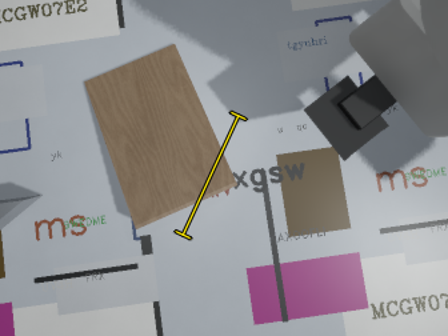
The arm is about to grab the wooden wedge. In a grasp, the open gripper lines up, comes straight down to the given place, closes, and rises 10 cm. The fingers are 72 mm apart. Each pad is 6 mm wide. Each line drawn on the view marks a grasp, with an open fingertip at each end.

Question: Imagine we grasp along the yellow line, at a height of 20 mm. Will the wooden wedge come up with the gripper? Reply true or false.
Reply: false
